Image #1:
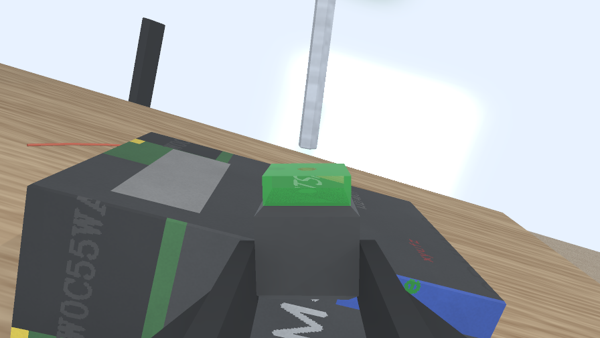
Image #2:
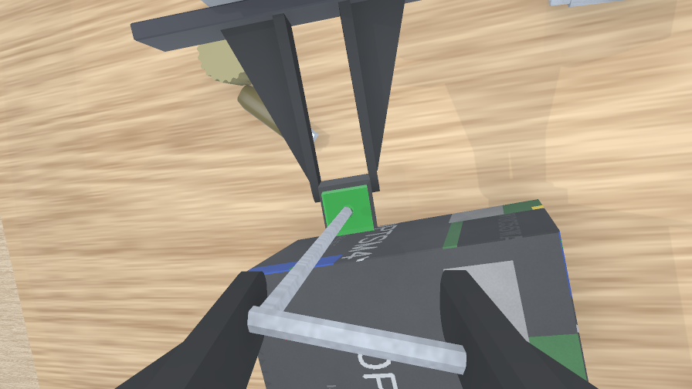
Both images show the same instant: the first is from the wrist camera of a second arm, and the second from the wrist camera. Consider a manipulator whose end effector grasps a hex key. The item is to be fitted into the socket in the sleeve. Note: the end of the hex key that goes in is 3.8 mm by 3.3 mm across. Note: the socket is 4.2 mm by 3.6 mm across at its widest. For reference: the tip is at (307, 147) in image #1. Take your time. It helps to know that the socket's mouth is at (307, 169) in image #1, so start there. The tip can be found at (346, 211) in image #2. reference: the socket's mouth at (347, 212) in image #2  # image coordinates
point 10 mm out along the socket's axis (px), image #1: (306, 118)
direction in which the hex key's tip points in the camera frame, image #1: [-0.12, 0.97, 0.22]
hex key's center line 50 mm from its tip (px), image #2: (313, 254)
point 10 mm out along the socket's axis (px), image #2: (347, 219)
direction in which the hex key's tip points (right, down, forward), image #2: [0.15, -0.15, 0.98]
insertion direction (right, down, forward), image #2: [0.02, -0.19, 0.98]
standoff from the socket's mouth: 4.4 mm
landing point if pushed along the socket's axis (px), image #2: (347, 208)
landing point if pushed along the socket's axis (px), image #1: (307, 170)
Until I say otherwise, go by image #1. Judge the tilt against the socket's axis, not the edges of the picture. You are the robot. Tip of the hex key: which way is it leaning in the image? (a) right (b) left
b
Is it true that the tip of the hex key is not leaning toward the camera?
Yes
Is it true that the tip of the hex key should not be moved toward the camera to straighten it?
No
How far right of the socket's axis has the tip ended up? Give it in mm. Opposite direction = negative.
+0.1
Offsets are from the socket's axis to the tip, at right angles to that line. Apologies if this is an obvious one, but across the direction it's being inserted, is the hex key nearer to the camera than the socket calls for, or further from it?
nearer
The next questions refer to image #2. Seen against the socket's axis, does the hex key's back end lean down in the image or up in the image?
up
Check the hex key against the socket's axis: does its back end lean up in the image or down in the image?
up
